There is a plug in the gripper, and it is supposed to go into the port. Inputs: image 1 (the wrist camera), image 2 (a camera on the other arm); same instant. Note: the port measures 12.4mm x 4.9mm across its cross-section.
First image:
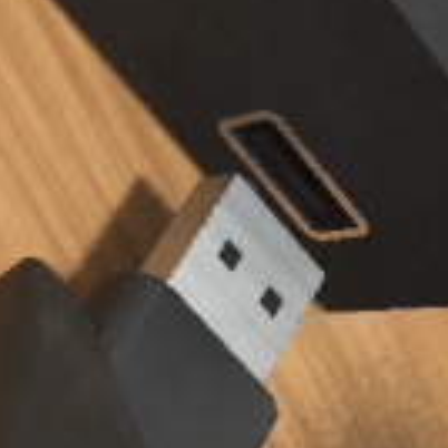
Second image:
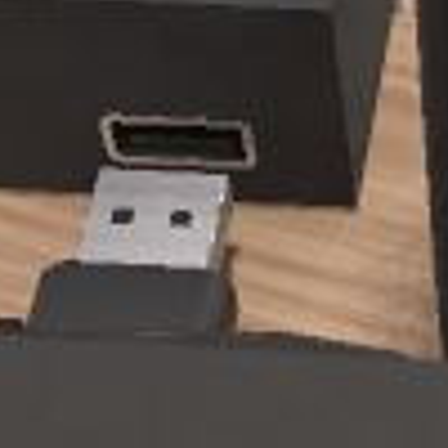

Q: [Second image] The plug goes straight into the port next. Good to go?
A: Yes. It's lined up and straight, so guide it straight in.
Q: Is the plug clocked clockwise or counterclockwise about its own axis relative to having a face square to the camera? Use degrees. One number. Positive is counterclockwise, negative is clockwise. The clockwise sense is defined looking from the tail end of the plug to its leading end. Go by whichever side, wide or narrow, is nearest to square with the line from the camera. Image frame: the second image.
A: 17.4
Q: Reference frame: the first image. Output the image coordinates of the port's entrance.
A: (293, 177)
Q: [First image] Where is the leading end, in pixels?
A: (263, 226)
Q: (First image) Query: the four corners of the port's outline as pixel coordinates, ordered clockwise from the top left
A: (226, 128), (270, 117), (360, 227), (314, 233)
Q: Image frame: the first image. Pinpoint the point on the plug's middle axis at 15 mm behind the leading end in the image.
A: (172, 375)
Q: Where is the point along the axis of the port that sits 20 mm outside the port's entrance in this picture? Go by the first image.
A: (174, 371)
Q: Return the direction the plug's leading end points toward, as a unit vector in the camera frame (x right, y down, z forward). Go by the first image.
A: [0.54, -0.74, 0.39]
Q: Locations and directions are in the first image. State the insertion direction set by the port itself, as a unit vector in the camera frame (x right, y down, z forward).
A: [0.54, -0.74, 0.39]
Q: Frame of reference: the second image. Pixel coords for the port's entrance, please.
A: (178, 142)
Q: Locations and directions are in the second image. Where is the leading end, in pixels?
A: (167, 185)
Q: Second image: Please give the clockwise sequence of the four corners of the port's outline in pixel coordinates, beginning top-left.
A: (108, 121), (241, 128), (247, 162), (117, 155)
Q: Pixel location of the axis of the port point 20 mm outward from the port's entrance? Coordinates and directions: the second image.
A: (134, 312)
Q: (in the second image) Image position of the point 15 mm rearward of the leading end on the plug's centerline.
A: (134, 315)
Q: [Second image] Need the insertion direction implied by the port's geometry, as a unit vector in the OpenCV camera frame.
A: [0.06, -0.76, 0.65]
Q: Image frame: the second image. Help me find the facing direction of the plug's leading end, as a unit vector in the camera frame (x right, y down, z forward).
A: [0.06, -0.76, 0.65]
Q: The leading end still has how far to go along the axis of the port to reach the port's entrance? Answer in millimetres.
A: 5.3 mm
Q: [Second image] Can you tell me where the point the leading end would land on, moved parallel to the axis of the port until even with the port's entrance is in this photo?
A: (178, 142)
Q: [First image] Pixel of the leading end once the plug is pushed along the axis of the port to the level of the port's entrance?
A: (292, 178)
